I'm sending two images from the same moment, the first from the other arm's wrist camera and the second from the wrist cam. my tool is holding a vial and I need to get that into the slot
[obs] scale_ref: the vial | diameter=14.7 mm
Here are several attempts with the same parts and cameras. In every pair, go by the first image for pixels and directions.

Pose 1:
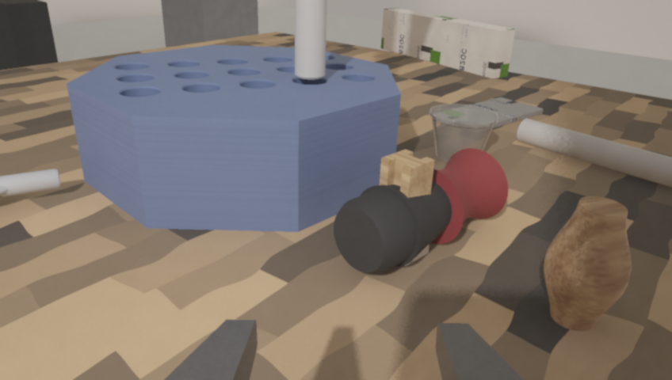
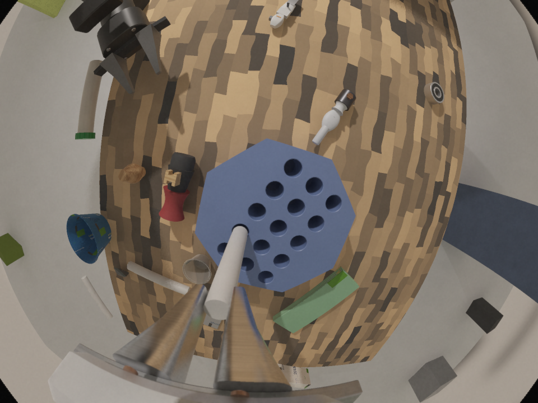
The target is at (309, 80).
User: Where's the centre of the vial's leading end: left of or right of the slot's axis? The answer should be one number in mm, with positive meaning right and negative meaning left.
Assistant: 0.0
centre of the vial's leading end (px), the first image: (310, 76)
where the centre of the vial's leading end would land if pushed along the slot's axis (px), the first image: (309, 80)

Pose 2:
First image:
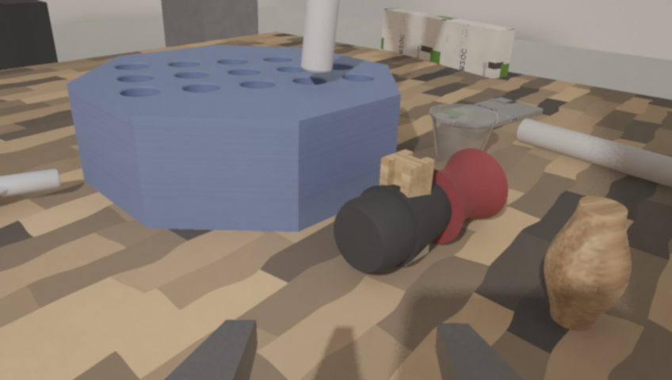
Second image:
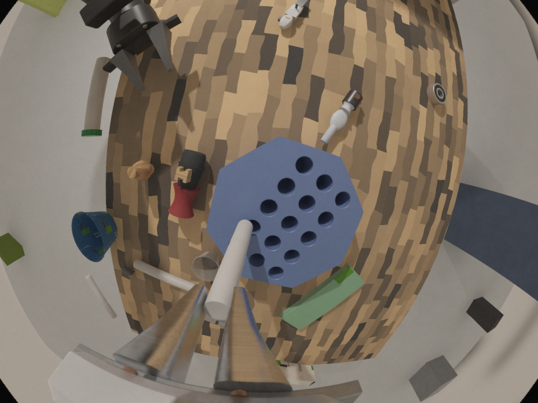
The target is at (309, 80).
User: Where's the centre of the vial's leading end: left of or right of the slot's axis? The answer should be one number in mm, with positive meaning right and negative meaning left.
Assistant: 3.0
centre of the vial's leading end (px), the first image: (316, 69)
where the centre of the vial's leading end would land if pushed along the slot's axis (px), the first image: (316, 83)

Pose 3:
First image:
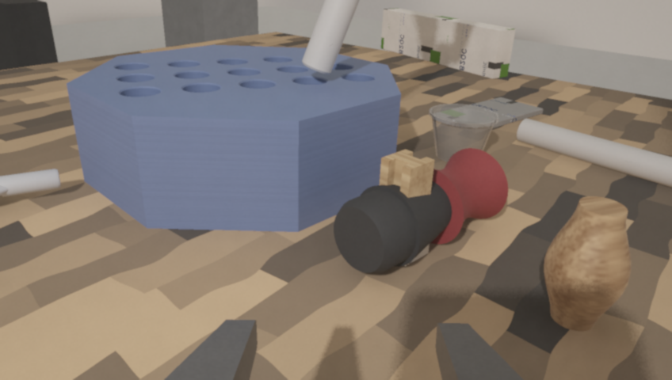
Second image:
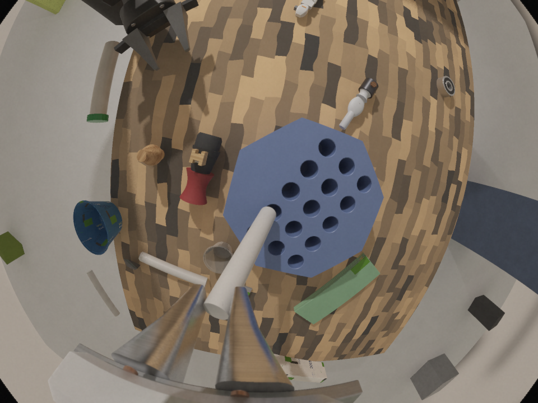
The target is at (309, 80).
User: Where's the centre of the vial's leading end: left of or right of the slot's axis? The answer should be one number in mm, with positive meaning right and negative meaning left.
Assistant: 2.7
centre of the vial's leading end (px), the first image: (315, 68)
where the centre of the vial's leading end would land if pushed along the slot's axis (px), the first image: (315, 82)

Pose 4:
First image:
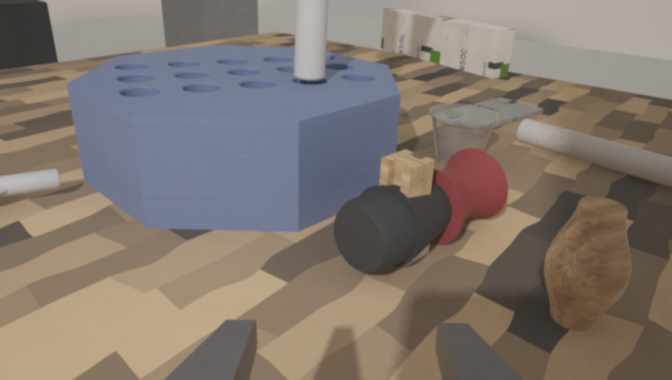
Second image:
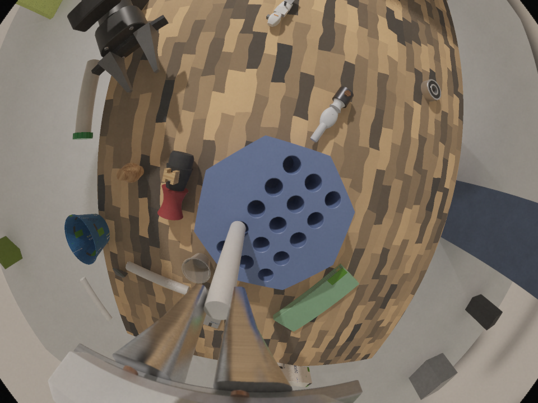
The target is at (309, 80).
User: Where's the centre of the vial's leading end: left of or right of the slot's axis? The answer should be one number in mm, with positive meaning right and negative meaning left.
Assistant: -0.3
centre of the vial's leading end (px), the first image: (309, 77)
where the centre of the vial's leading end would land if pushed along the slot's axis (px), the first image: (309, 81)

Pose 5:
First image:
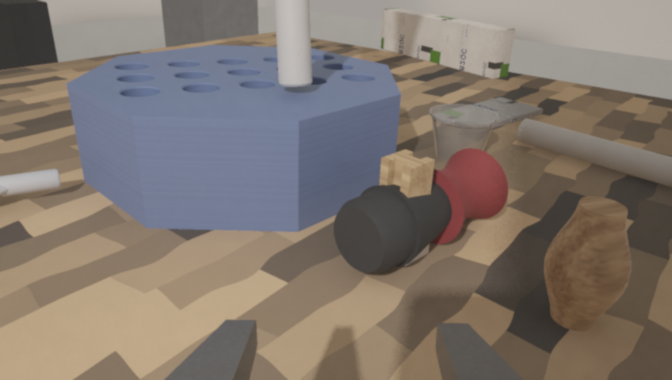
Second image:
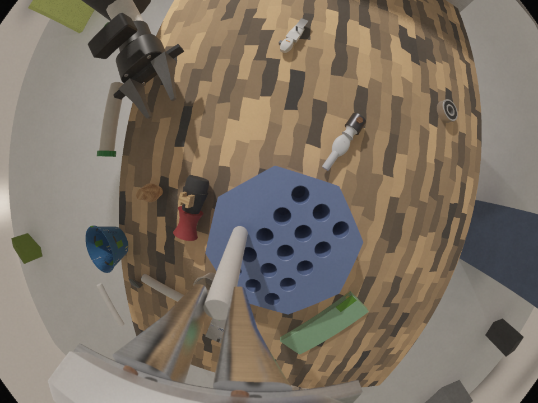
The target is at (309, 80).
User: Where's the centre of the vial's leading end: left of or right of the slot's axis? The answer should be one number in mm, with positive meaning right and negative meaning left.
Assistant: -6.6
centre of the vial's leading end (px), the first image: (295, 84)
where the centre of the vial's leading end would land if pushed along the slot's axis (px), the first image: (295, 93)
